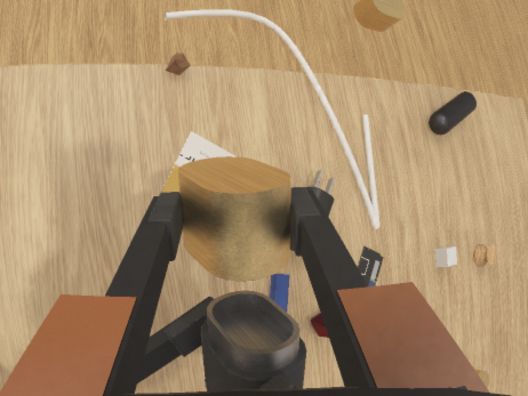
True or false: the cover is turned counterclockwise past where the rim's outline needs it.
True
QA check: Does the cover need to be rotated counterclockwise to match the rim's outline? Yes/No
No
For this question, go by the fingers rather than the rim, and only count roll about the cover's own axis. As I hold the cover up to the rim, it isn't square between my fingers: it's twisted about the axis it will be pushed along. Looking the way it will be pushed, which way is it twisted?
Counterclockwise
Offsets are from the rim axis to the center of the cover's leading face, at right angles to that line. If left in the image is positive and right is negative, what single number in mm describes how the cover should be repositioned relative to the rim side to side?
-6.0 mm
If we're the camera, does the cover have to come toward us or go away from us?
toward us
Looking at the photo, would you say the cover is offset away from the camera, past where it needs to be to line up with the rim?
Yes
